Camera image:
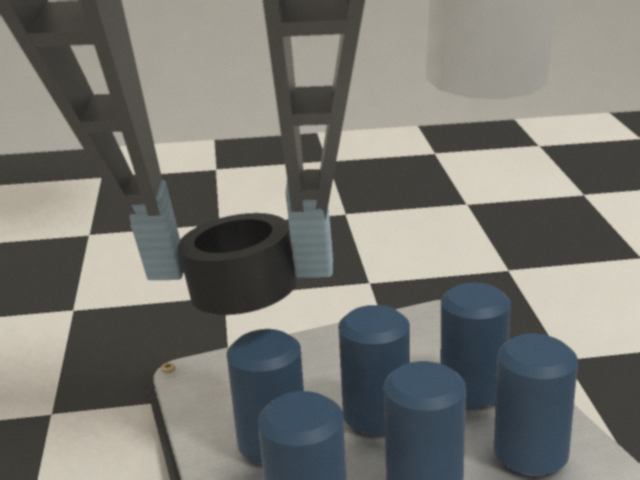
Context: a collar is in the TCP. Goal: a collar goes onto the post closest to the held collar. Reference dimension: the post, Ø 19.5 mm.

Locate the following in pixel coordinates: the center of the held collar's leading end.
(244, 287)
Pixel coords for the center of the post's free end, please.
(263, 344)
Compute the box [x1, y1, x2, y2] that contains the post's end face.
[233, 328, 292, 360]
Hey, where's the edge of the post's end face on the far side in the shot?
(261, 329)
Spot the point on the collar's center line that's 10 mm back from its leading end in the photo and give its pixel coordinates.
(237, 253)
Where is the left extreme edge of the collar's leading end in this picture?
(190, 298)
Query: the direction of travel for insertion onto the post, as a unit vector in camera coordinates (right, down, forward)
[0.05, 0.91, 0.41]
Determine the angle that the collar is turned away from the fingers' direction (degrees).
18.6
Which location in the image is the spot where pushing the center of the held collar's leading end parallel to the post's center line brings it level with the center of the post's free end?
(248, 329)
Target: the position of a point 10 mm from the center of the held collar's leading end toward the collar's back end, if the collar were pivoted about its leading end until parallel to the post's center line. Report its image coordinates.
(241, 253)
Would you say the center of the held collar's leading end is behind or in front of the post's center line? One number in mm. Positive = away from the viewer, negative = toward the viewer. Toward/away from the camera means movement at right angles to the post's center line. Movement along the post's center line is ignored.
8
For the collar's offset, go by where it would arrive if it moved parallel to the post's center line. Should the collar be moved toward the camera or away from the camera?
toward the camera
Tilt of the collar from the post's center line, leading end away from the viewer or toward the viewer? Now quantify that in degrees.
1.0 degrees toward
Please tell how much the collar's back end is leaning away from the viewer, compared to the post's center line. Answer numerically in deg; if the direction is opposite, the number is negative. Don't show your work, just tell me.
1.0
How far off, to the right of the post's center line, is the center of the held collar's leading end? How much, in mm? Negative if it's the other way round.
-3
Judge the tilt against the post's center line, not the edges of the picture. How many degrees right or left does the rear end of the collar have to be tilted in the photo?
5.5° right.
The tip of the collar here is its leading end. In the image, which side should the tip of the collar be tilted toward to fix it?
Left
